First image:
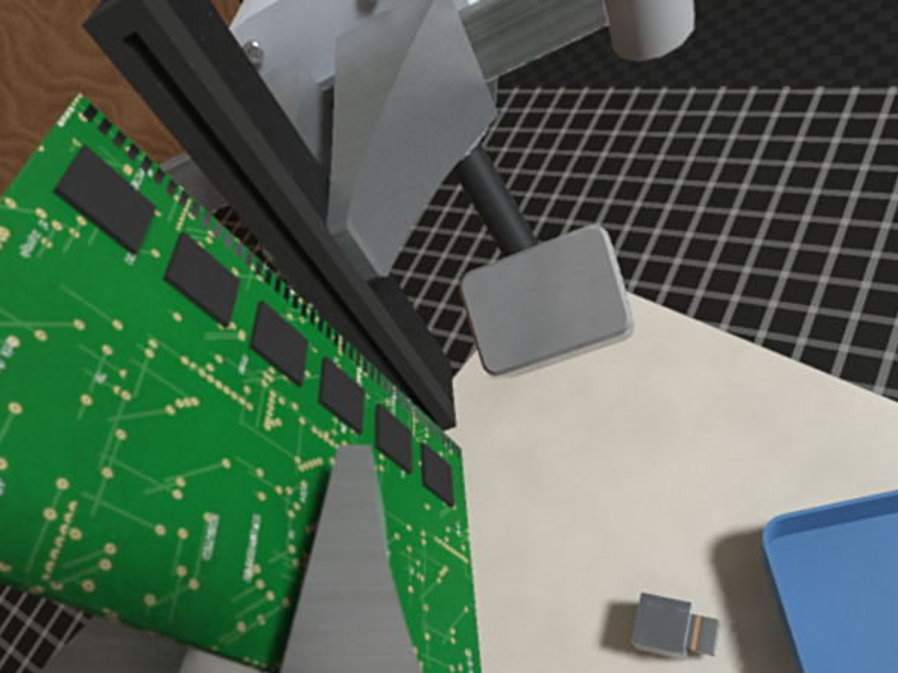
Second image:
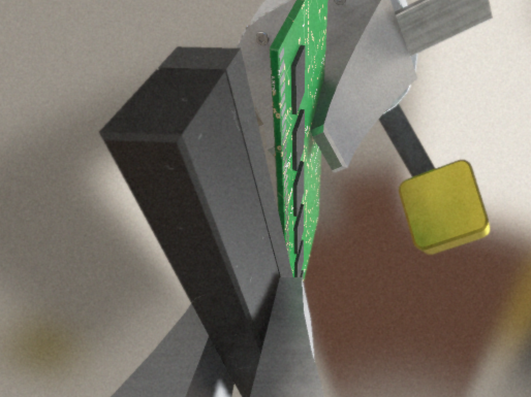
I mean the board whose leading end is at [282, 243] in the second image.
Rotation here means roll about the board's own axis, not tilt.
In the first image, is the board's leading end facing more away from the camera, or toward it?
Away

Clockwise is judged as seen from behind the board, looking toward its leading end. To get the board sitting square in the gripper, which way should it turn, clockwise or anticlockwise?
Clockwise

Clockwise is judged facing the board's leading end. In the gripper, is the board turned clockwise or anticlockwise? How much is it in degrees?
31° clockwise

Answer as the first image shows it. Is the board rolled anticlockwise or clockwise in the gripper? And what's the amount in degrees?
31° anticlockwise

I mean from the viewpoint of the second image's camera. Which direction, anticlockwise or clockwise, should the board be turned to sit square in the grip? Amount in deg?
31° anticlockwise
